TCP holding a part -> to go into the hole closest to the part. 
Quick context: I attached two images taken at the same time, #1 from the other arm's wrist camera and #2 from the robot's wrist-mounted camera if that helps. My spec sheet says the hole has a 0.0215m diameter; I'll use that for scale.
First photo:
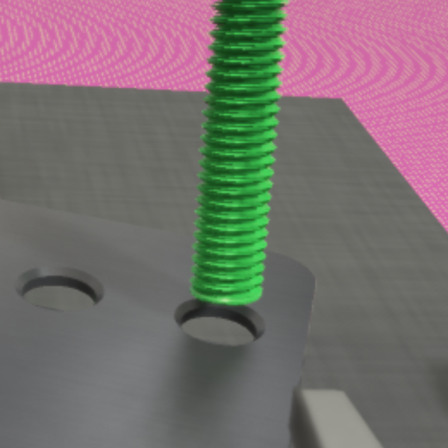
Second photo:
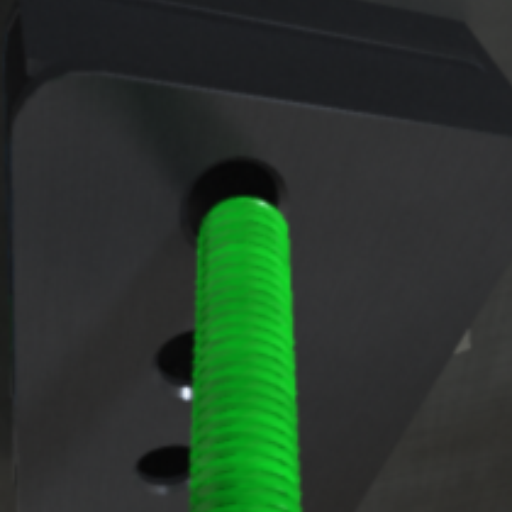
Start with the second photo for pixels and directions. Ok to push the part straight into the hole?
Not yet. Tilt the part's rear end 12.1 deg to the right, pivoting on its leading end. Then push it straight in.
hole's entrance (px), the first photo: (219, 320)
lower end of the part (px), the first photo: (225, 294)
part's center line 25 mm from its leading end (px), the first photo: (232, 203)
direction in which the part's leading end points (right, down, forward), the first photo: [-0.03, 0.91, 0.41]
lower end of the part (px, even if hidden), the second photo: (243, 235)
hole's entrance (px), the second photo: (234, 212)
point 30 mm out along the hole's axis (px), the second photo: (263, 300)
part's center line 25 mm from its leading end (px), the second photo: (243, 318)
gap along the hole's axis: 8.5 mm
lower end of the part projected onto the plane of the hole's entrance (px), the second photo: (235, 211)
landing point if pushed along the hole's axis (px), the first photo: (220, 321)
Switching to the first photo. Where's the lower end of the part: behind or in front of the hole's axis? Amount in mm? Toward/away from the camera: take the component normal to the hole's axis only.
in front, 0.2 mm
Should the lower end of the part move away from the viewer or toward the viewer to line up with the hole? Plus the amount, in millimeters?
away, 0.2 mm
